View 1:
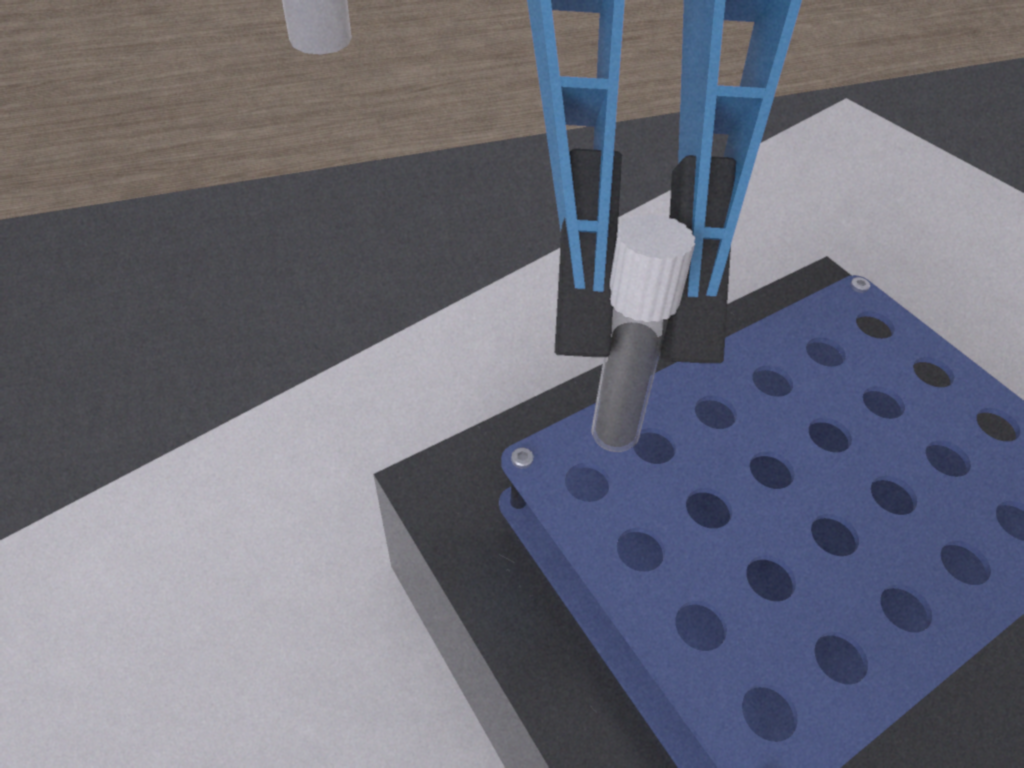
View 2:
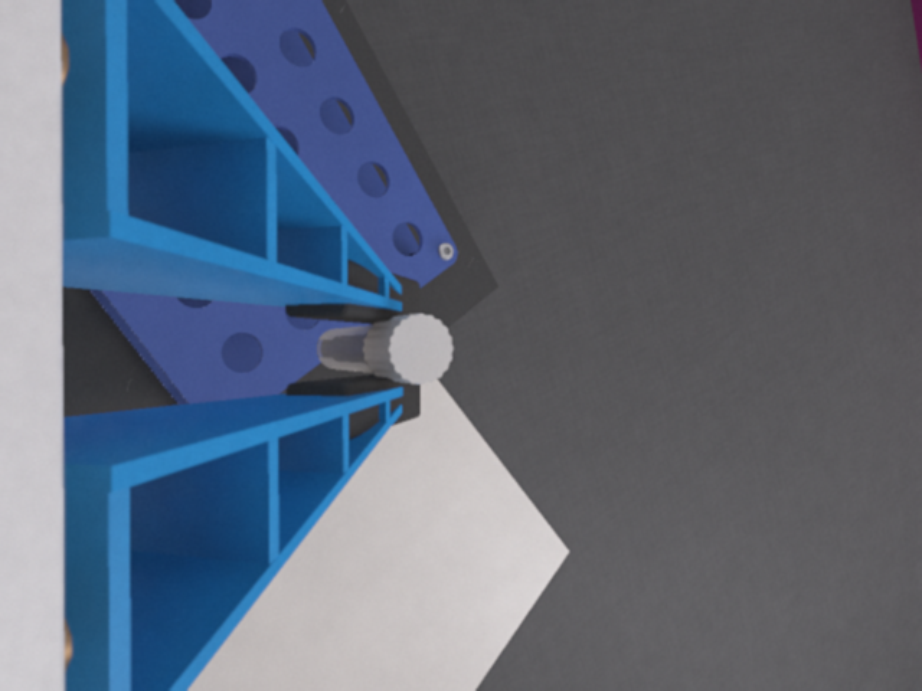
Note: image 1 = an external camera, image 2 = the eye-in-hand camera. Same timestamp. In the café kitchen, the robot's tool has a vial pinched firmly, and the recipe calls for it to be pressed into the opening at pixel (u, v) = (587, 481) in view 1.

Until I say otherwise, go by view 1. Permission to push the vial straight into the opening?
Not yet. Swing the vial's rear end 5 degrees towards the camera, pivoting on its tip. Shift the vial 4 mm left and 12 mm away from the camera. Then push it straight in.
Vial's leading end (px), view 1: (614, 435)
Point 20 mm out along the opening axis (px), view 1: (597, 439)
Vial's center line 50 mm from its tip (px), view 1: (654, 244)
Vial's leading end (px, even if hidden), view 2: (335, 348)
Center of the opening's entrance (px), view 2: (242, 352)
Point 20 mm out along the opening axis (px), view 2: (262, 352)
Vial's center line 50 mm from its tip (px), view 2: (418, 349)
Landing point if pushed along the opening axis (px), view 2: (284, 349)
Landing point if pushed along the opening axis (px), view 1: (592, 523)
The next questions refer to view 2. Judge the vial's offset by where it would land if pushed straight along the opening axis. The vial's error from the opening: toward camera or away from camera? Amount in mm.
Away from camera, 13 mm.
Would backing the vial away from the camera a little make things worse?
Yes
